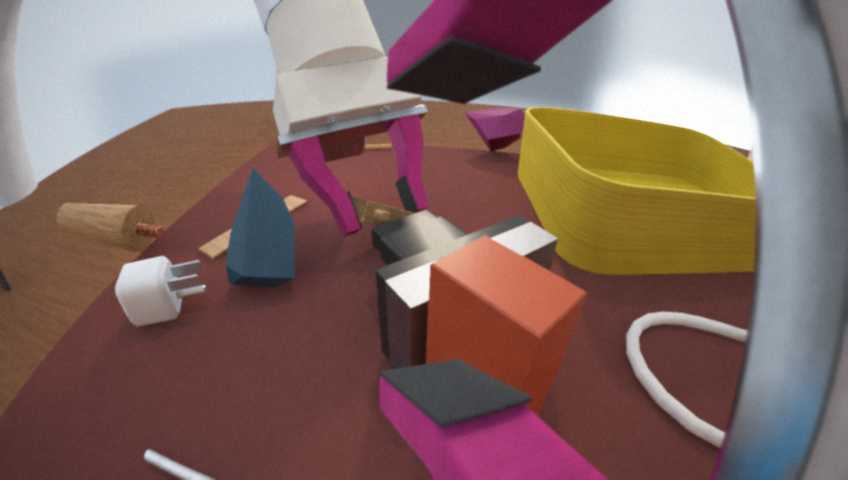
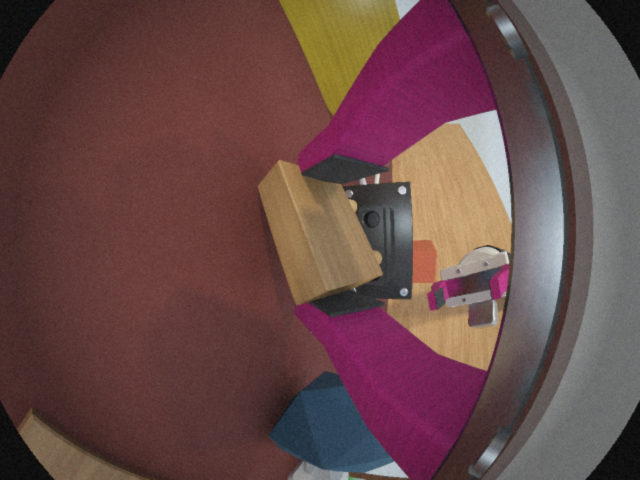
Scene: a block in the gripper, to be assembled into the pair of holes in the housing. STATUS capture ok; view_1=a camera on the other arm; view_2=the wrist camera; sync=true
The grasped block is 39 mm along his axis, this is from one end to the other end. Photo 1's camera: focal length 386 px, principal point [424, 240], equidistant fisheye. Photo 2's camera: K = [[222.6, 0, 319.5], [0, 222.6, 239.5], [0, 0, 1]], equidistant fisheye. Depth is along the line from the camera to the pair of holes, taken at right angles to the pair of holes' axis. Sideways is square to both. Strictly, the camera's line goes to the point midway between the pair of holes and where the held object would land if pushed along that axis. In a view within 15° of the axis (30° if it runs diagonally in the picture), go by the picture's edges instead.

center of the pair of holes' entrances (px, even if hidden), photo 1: [400, 227]
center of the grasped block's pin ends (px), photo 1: [404, 221]
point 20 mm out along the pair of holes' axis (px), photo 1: [381, 211]
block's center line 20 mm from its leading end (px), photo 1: [389, 217]
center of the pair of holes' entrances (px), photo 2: [371, 246]
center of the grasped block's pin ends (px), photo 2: [363, 231]
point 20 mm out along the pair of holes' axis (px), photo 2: [362, 252]
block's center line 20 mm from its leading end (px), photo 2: [331, 230]
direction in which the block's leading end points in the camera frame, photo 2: [0.66, -0.01, 0.75]
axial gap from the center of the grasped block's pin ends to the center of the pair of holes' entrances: 6 mm
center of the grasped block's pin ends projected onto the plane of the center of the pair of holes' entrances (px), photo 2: [366, 231]
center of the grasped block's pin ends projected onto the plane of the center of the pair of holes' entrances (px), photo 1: [411, 227]
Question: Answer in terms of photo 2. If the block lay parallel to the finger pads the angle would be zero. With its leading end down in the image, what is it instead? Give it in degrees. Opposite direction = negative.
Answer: 0
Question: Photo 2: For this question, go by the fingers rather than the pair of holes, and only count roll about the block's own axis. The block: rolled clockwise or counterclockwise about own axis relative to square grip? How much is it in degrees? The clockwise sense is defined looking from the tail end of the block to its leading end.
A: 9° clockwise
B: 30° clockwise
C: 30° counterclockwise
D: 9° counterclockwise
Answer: C
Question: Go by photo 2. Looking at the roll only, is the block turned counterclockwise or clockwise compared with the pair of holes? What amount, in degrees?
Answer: 28° counterclockwise
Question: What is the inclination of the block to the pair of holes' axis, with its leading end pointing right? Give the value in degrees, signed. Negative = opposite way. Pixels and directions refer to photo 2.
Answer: +19
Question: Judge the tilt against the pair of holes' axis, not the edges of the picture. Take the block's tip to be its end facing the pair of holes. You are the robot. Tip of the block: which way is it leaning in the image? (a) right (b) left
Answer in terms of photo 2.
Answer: a
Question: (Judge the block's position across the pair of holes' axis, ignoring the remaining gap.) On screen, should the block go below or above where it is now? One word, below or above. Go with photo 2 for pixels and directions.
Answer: below
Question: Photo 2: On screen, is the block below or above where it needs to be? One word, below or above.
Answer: above
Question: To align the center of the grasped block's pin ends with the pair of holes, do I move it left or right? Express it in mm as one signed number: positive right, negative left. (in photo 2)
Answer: +2
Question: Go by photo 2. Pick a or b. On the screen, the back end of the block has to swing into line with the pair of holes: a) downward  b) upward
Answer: a
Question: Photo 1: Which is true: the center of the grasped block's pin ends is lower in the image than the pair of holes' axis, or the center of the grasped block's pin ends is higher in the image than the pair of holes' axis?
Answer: higher
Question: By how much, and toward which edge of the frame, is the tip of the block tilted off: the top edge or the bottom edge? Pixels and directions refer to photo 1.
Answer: 9° toward the top edge
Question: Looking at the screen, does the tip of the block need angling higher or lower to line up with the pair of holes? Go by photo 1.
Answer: Lower
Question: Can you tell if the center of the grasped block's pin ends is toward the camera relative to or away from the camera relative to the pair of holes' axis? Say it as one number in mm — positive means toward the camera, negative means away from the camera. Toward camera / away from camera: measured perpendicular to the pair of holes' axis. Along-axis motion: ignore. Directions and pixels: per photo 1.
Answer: -6
